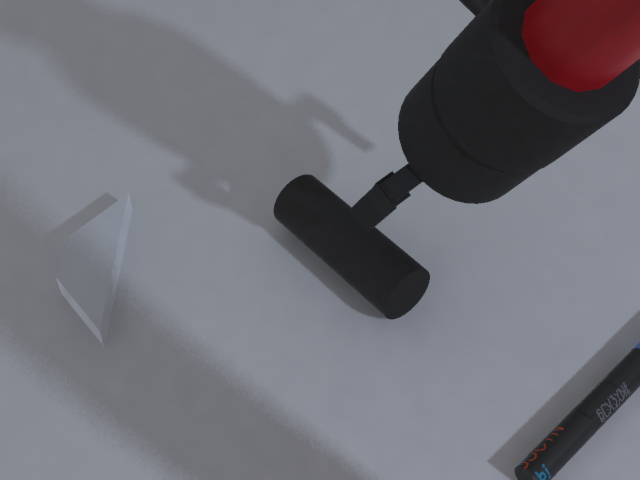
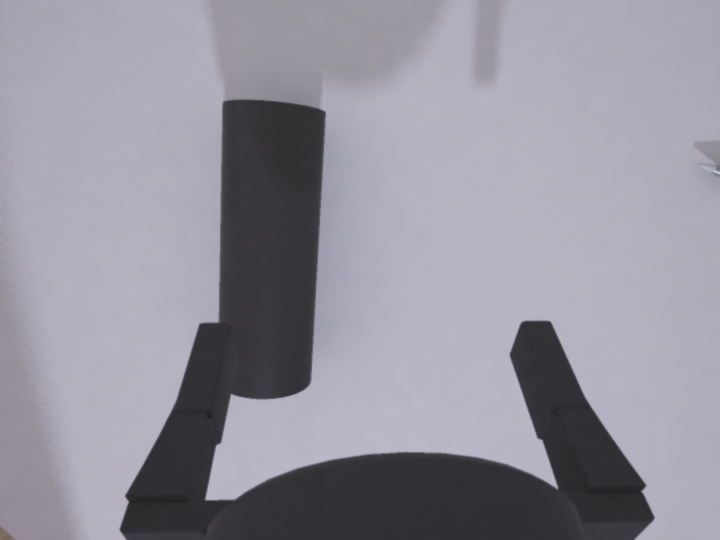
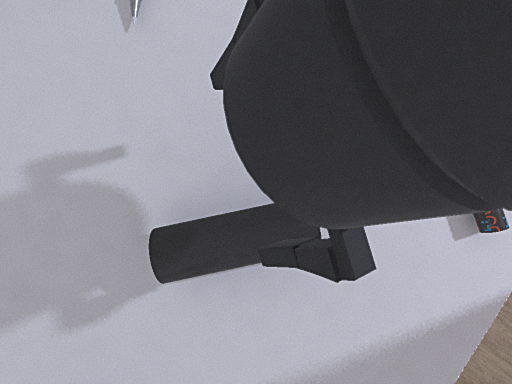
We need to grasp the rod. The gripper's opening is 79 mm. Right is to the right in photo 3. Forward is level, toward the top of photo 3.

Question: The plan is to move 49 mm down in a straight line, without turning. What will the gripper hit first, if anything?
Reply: The rod
